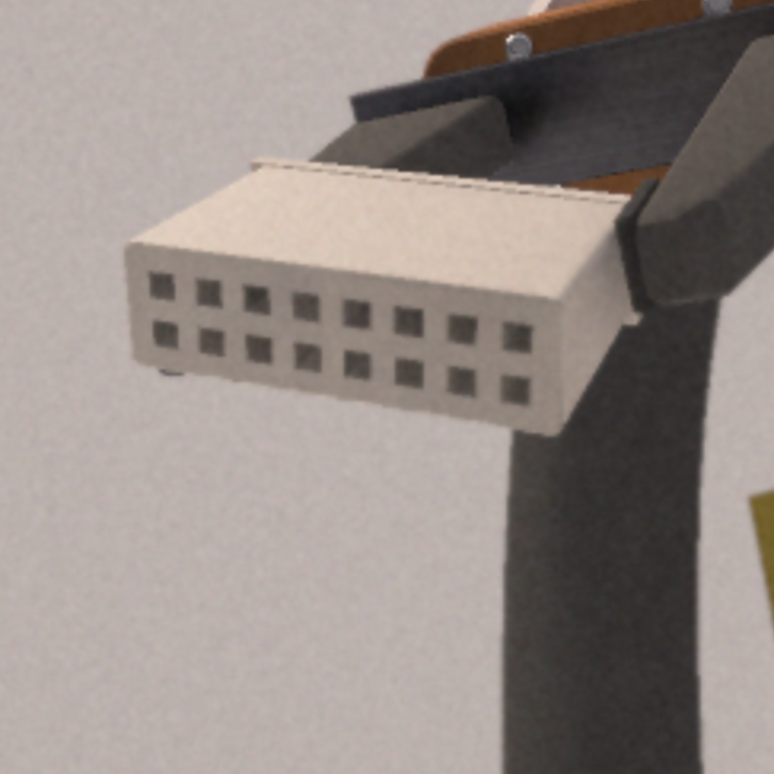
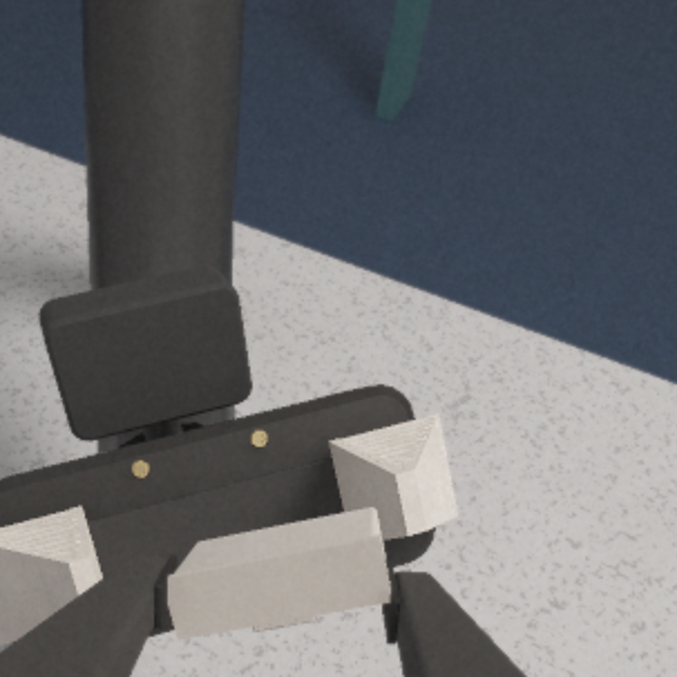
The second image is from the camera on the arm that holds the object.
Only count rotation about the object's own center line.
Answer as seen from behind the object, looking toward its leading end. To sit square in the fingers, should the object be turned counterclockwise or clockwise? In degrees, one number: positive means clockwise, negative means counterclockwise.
16
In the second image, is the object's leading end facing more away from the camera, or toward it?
away
